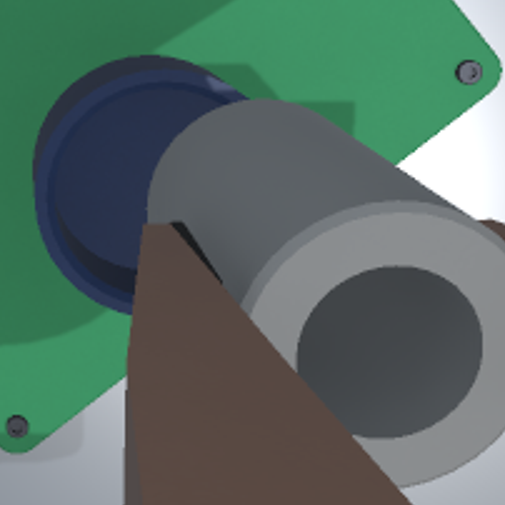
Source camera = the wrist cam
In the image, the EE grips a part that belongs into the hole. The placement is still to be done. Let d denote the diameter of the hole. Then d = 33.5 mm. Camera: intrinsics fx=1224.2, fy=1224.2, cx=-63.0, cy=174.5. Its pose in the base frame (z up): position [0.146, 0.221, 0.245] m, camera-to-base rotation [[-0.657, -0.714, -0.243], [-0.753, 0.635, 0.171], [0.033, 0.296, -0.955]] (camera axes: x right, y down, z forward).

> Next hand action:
Tilt the part's tail end 3° left and 3° up in the image, pivoting on its leading end. Move the part 13.7 mm left. Then push it straight in.
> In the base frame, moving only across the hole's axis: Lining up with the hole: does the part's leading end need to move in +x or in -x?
+x
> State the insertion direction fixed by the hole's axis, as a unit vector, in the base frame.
[-0.14, 0.00, -0.99]
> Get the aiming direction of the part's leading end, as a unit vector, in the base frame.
[-0.07, 0.00, -1.00]
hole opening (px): [162, 196]
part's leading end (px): [256, 206]
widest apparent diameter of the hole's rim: 217 px
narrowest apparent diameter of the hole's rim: 208 px
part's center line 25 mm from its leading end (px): [302, 257]
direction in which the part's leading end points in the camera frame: [0.01, -0.25, 0.97]
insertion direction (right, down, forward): [0.06, -0.19, 0.98]
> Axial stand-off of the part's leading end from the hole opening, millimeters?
Hard to tell when looking along the axis: about 0 to 7 mm. A side view would help.
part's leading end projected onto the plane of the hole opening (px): [251, 200]
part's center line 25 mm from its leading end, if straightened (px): [293, 247]
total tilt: 4°
